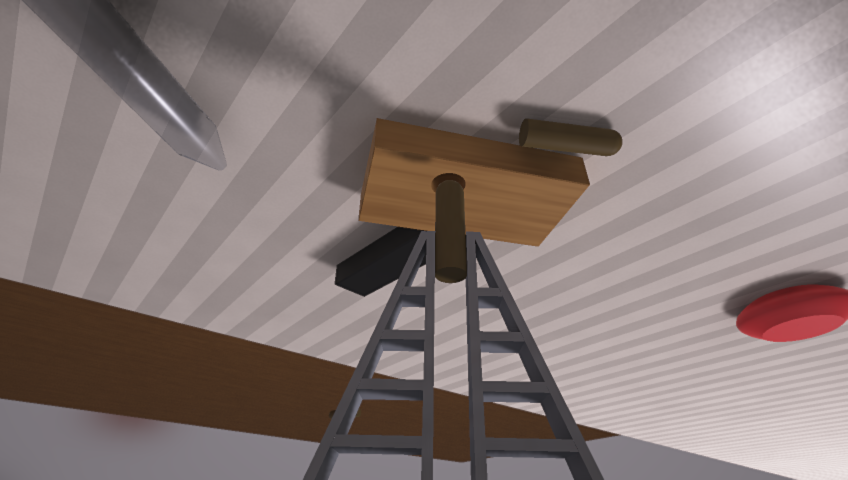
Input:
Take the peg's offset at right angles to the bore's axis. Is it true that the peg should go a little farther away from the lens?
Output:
Yes
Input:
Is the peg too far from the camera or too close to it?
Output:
Too close to the camera, by 8 mm.
